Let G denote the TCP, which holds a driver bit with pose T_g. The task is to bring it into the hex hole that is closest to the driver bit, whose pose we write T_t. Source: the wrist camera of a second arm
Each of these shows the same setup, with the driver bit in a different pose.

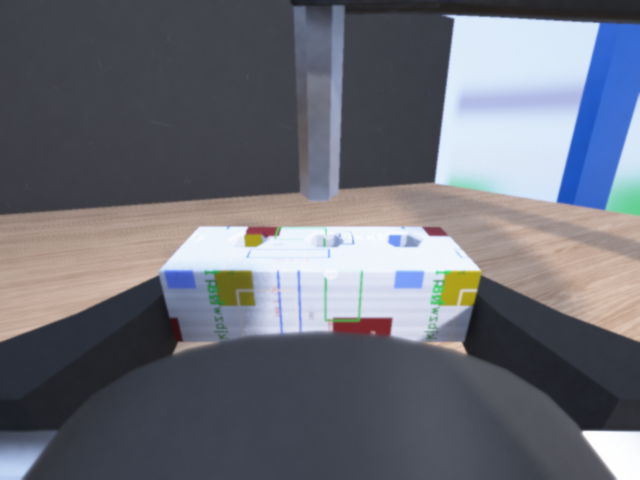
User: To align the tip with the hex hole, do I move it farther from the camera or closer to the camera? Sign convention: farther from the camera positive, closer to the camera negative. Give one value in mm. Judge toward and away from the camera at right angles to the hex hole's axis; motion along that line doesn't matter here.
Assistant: 0.0

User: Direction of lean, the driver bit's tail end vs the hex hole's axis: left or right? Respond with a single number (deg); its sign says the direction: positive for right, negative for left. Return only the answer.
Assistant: 0
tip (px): (319, 195)
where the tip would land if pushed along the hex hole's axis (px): (319, 238)

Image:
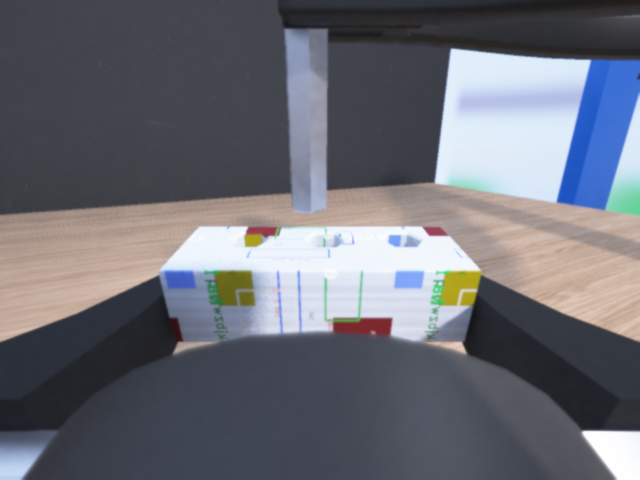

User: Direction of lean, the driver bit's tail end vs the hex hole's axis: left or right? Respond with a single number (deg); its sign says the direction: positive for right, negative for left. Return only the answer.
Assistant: 0
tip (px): (308, 208)
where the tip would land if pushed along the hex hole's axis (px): (309, 238)

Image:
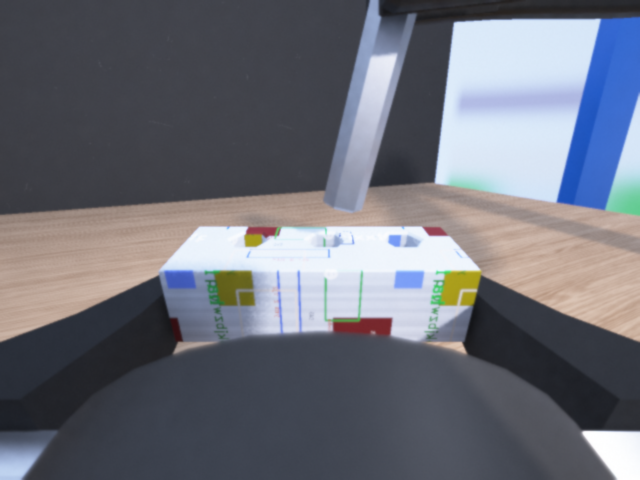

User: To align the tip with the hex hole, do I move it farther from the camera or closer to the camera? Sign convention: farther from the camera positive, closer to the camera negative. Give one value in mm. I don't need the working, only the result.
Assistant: 5.1

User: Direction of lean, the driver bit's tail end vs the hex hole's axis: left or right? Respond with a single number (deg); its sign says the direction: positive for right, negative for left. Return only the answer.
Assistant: 13
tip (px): (342, 207)
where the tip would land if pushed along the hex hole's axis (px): (340, 247)

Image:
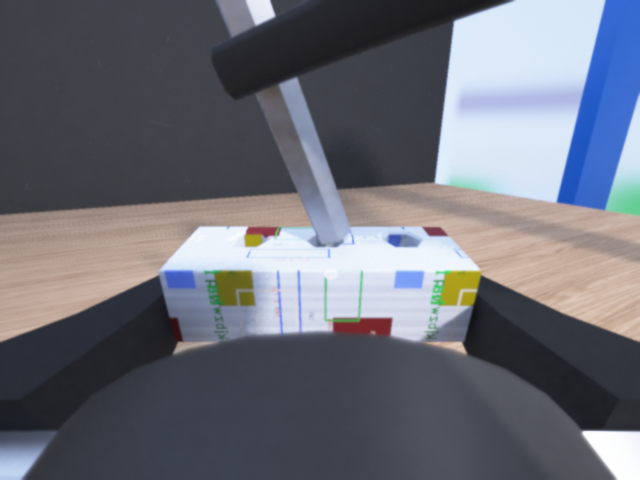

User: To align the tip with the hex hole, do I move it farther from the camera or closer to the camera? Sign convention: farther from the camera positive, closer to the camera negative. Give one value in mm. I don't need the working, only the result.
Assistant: 2.2

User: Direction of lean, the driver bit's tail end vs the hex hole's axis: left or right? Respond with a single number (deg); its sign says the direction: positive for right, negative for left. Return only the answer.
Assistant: -20
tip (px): (334, 235)
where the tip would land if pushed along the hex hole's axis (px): (334, 242)

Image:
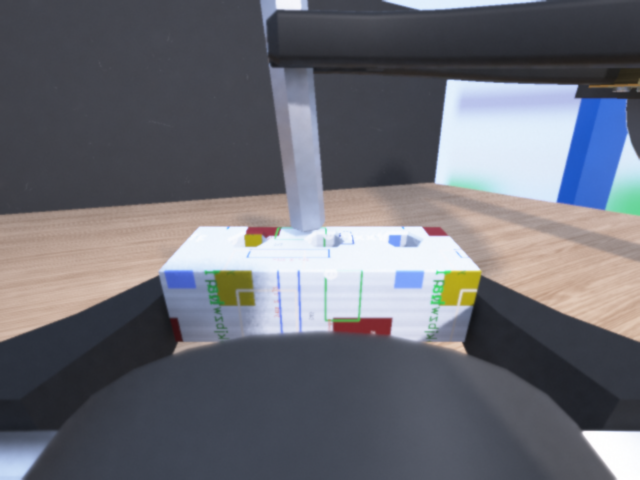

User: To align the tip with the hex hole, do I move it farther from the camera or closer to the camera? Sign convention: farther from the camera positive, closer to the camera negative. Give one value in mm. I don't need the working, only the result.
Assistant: -2.7

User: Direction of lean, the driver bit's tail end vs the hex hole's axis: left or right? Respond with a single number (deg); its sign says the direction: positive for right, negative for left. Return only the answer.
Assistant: -5
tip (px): (308, 225)
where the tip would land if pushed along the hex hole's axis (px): (308, 234)

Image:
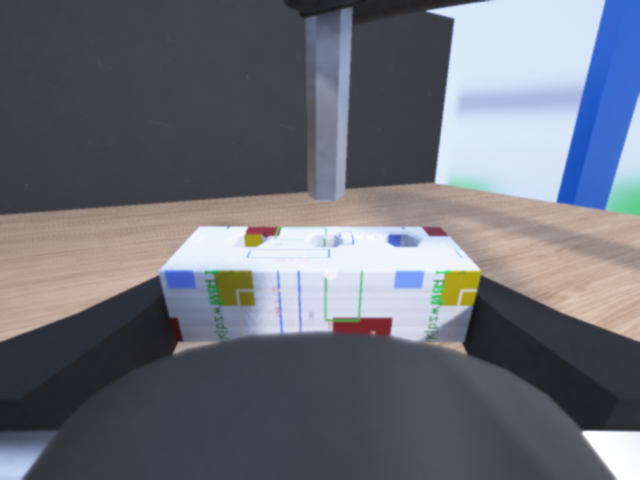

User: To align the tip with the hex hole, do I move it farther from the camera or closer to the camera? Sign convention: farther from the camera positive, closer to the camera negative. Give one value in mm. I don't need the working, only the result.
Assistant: -2.4

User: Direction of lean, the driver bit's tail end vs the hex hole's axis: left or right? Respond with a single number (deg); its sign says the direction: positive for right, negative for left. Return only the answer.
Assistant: 0
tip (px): (326, 196)
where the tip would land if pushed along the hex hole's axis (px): (325, 235)

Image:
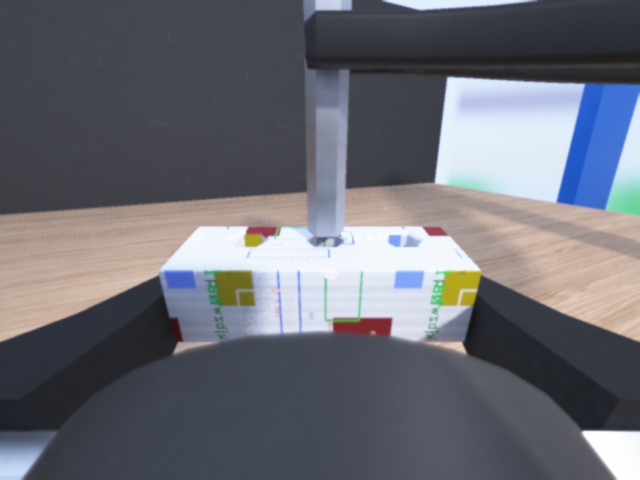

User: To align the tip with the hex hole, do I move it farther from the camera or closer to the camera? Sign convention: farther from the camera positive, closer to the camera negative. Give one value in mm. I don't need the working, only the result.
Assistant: 0.0

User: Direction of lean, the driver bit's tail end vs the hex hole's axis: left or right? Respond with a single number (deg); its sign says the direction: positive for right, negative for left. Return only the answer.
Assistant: 0
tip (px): (325, 232)
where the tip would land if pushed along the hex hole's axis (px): (325, 238)

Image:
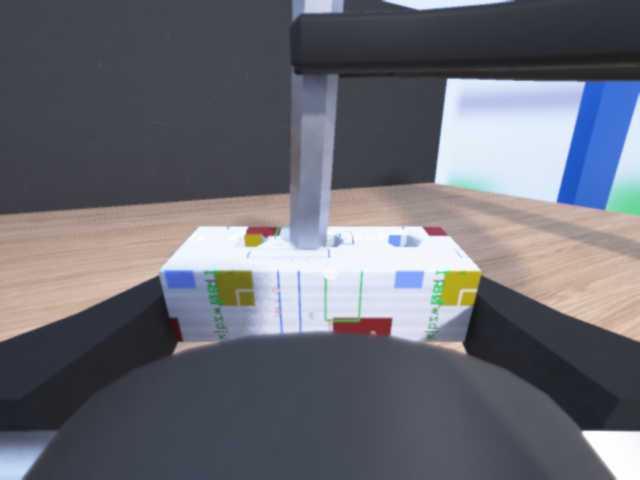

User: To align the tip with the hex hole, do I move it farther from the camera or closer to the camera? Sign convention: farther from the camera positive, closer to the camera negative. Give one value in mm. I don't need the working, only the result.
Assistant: 3.7

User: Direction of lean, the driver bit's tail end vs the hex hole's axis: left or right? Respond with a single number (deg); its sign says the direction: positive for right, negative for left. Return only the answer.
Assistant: 3
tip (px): (308, 243)
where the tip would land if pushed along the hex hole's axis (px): (308, 245)
